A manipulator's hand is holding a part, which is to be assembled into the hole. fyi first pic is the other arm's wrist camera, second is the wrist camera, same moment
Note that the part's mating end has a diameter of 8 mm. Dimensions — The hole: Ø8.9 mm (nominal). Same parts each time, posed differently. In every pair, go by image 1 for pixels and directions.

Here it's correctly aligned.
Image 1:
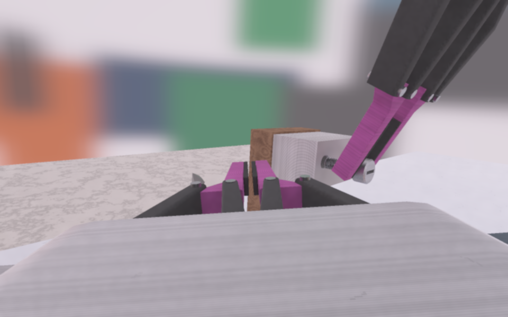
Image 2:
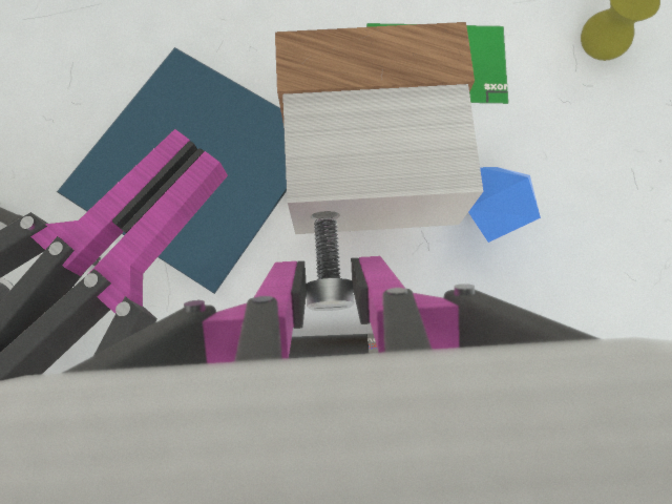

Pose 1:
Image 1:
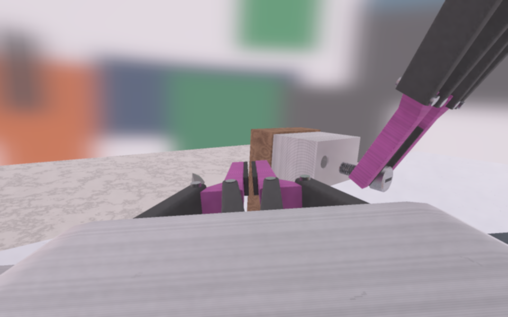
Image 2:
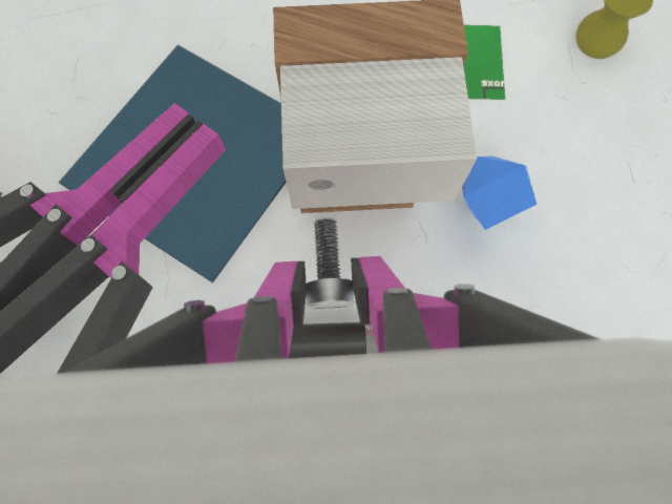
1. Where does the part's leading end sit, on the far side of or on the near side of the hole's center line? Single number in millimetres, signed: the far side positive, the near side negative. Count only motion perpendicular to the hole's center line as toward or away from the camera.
1.1
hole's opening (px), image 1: (324, 162)
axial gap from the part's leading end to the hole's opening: 12.0 mm

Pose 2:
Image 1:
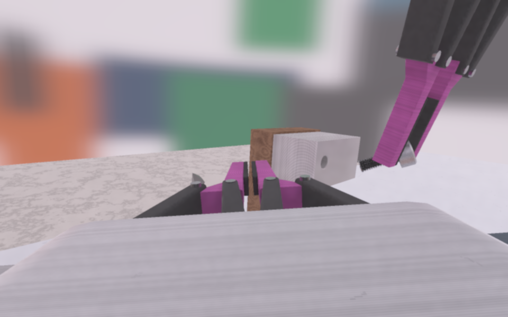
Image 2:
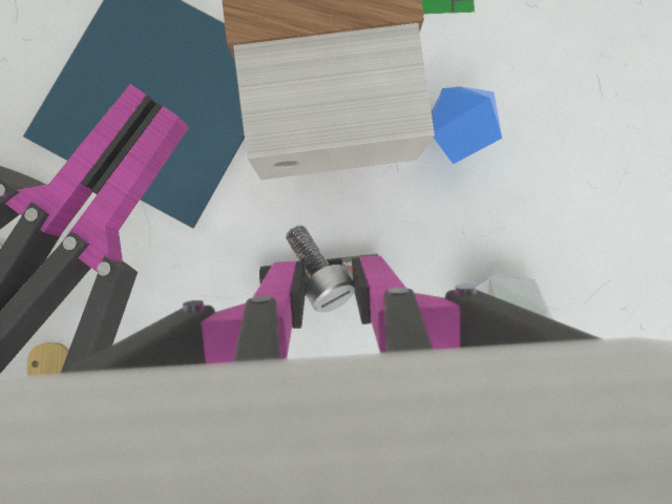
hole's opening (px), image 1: (324, 162)
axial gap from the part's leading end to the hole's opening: 24.0 mm

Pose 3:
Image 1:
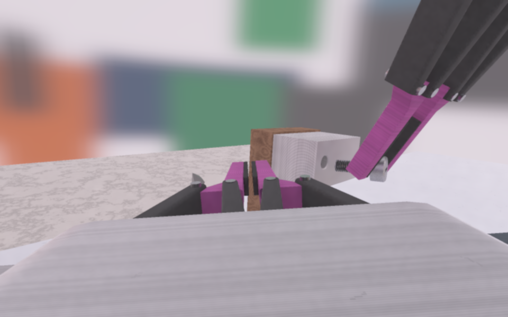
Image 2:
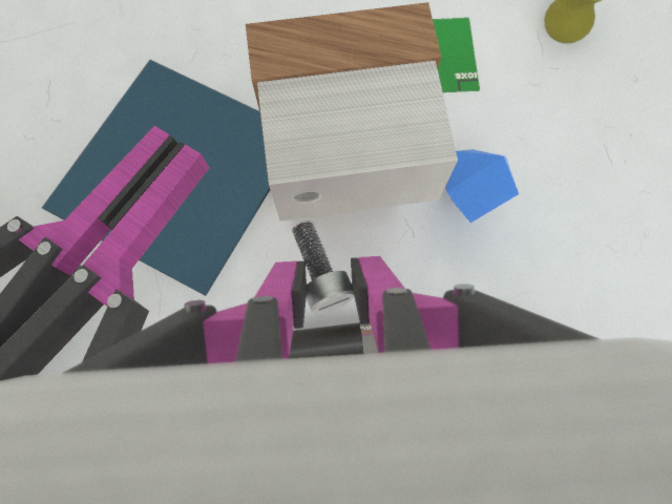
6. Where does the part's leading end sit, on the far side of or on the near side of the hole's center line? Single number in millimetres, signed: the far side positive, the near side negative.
-2.9
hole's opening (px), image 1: (324, 162)
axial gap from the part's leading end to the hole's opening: 10.0 mm

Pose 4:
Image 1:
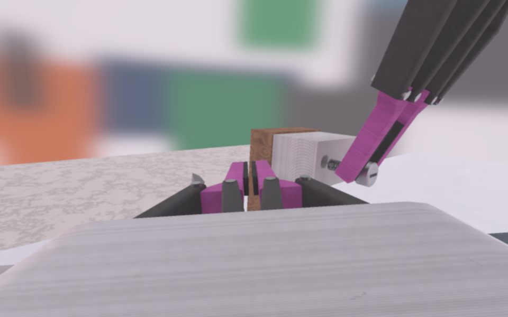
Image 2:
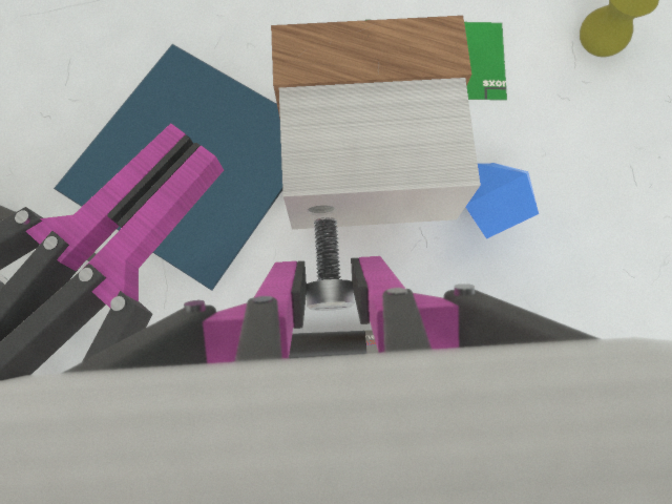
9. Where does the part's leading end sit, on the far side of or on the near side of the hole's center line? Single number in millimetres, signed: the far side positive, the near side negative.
1.2
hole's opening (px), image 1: (324, 162)
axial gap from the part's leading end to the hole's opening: 3.3 mm
